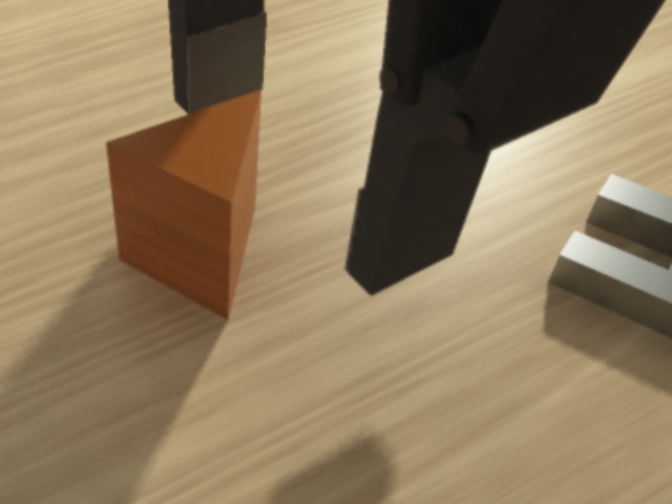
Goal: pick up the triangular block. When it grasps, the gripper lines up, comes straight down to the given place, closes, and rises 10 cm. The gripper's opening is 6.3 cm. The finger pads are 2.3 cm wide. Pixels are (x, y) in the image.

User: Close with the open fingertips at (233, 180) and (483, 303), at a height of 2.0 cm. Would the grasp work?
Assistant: No
